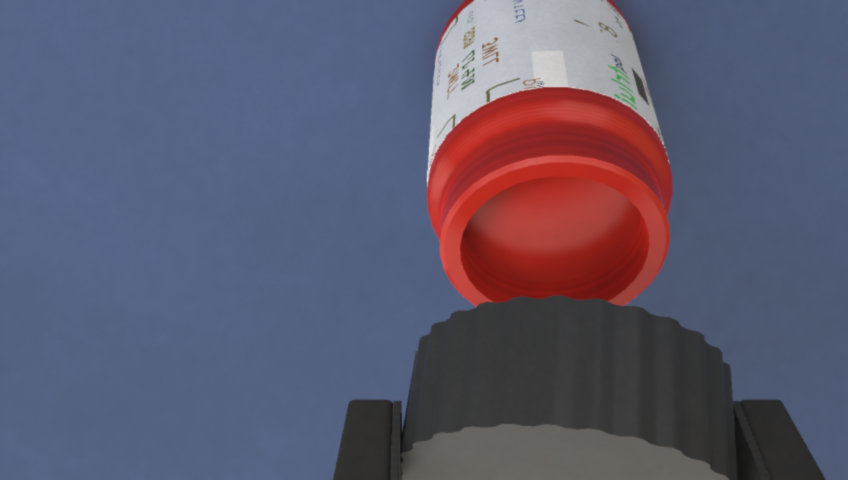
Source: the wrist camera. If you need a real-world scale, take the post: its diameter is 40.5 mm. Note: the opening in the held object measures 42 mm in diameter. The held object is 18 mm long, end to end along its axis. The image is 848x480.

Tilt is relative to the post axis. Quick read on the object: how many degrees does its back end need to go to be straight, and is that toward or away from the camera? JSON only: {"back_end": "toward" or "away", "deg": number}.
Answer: {"back_end": "toward", "deg": 13}
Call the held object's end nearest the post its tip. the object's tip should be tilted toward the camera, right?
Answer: no
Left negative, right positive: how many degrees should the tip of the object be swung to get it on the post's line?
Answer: -8°
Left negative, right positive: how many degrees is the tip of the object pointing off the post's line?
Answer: 8°
